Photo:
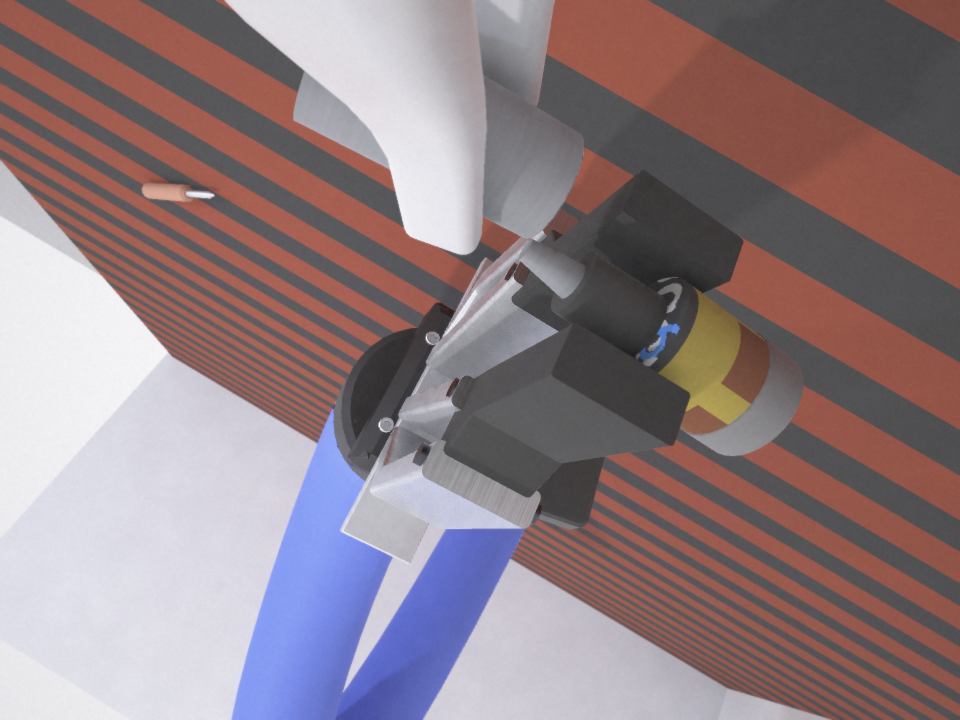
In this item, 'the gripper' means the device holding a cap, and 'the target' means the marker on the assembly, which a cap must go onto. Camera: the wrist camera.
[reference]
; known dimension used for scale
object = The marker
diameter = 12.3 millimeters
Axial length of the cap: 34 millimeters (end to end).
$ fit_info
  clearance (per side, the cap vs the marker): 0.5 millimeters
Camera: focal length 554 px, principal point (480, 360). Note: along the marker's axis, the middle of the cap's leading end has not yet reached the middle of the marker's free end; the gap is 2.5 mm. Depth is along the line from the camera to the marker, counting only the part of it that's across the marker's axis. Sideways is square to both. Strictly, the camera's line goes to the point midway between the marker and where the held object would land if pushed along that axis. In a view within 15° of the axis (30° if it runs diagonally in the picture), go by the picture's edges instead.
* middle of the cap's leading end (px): (551, 187)
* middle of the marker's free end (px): (525, 249)
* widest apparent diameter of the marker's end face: 25 px
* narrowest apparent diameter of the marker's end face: 5 px
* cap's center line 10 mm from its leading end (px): (490, 153)
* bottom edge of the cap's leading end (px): (524, 237)
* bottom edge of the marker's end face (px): (518, 259)
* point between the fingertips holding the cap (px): (474, 167)
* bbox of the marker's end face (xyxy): [518, 238, 532, 259]
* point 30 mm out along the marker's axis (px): (350, 128)
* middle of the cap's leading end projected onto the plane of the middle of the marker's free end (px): (565, 197)
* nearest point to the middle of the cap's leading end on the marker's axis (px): (512, 240)

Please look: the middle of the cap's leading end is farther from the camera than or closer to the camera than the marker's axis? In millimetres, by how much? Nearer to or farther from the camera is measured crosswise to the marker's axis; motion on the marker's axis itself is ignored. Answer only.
2 mm closer

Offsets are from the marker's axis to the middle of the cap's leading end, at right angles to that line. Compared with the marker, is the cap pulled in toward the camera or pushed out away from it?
Pulled in

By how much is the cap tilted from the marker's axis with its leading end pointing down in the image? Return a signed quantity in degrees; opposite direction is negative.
-6.9

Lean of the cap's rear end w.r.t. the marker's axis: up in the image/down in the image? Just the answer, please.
down

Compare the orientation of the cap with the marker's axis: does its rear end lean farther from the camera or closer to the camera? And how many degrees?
6.6° closer

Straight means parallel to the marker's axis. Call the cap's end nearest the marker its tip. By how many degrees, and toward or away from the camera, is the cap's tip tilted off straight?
6.6 degrees, away from the camera.
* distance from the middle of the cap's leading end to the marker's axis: 10 mm
